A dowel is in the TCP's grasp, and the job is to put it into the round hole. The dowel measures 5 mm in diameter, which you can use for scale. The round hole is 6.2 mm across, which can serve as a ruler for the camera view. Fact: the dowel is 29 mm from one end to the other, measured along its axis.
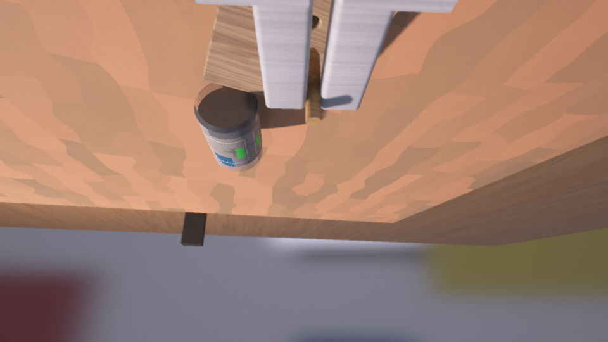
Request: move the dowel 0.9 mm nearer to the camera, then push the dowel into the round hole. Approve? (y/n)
No. That move goes the wrong way. Shift the dowel 0.9 mm further from the camera. Then push it straight in.

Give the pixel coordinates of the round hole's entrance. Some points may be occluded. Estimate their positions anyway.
(312, 23)

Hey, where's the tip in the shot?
(312, 49)

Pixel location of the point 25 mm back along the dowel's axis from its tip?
(313, 111)

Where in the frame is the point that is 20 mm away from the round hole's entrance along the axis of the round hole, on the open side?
(312, 67)

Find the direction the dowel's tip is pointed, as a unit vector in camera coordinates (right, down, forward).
[0.00, -0.93, 0.37]

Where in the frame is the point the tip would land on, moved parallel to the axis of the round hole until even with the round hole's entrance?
(312, 21)

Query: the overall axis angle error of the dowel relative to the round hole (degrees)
0.0°
